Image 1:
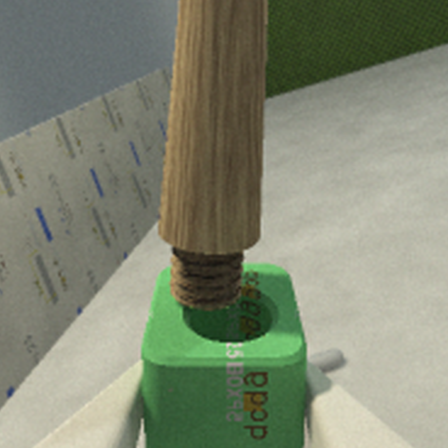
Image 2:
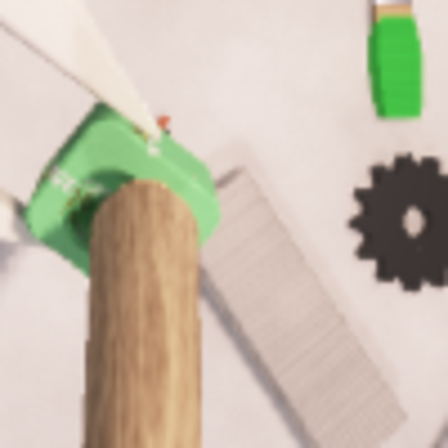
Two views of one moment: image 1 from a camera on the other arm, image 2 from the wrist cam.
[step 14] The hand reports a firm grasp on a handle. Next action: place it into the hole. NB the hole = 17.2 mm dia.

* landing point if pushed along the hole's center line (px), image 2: (145, 211)
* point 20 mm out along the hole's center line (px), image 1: (230, 219)
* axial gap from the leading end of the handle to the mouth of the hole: 0.7 mm
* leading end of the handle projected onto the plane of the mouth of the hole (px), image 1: (205, 295)

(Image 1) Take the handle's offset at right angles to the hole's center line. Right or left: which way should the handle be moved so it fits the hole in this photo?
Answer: right

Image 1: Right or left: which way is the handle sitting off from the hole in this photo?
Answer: left
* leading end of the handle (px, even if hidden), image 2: (145, 211)
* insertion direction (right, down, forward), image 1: [0.00, 0.98, 0.19]
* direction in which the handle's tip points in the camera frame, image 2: [0.02, -0.14, 0.99]
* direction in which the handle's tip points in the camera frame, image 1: [-0.06, 0.99, 0.14]
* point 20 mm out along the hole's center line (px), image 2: (103, 241)

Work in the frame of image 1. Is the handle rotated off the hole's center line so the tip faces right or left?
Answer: left
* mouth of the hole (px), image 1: (230, 311)
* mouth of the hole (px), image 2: (107, 212)
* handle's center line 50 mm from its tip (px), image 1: (220, 60)
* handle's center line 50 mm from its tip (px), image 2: (143, 321)

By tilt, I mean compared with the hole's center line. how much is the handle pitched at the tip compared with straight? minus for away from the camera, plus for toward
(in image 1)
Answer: +2°

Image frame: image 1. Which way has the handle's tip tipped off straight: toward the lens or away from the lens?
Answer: Toward the lens, by 2°.

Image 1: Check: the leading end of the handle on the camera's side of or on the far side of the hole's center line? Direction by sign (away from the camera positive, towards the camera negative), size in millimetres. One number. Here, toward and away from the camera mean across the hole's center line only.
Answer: 6.2
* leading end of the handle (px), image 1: (205, 292)
